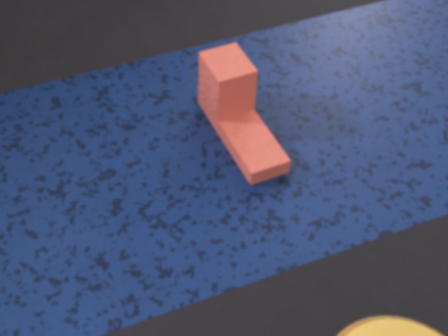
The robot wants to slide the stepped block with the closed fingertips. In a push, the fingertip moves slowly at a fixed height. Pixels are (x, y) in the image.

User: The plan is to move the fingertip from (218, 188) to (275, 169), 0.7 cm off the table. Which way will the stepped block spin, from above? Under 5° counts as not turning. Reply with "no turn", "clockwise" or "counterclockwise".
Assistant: counterclockwise
